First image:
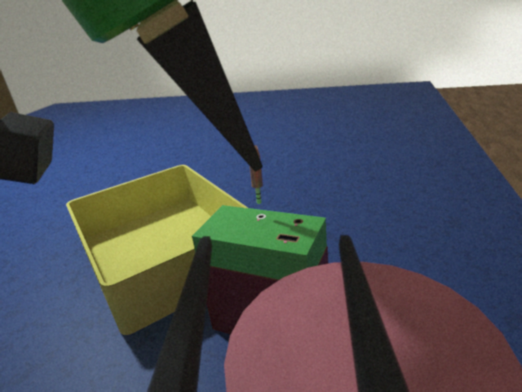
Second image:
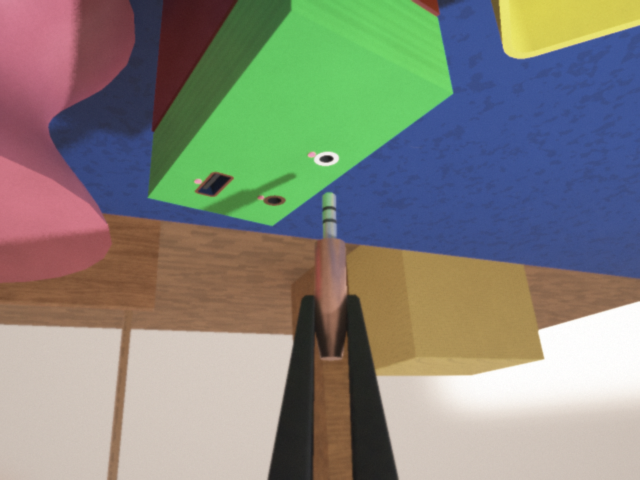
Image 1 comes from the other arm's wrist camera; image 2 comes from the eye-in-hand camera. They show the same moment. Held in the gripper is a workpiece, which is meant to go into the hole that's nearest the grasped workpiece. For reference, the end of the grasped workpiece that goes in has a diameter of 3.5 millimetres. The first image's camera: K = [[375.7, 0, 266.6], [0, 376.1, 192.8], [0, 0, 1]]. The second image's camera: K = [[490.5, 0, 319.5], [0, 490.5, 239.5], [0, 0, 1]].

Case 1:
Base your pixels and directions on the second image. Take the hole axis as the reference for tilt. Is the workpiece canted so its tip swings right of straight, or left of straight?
Right
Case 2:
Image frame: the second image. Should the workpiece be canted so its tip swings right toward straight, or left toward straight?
Left
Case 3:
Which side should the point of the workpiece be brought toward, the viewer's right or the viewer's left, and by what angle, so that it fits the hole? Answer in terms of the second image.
The viewer's left, 3°
